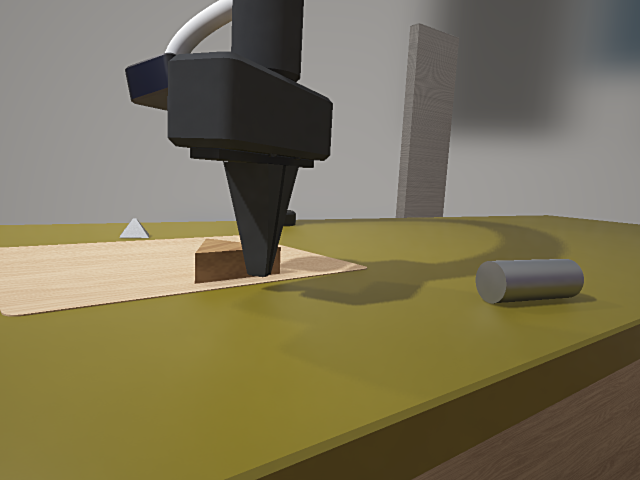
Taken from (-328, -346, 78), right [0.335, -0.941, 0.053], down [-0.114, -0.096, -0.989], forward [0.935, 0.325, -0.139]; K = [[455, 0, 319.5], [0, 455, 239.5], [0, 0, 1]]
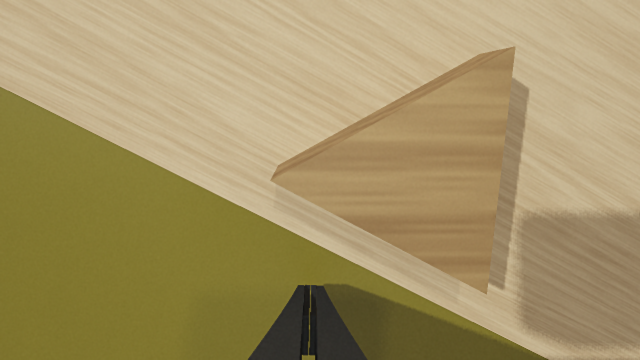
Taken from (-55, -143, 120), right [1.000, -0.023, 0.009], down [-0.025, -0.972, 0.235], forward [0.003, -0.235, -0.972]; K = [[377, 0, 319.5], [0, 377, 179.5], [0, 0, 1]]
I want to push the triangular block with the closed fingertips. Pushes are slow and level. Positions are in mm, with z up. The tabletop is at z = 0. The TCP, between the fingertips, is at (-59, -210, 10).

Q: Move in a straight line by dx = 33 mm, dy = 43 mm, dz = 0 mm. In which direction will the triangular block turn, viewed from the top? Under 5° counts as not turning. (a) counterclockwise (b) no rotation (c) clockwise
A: b

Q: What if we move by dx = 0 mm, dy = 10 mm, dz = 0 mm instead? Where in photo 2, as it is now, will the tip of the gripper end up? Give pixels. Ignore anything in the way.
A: (309, 274)

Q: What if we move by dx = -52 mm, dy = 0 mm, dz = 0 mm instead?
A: (151, 306)
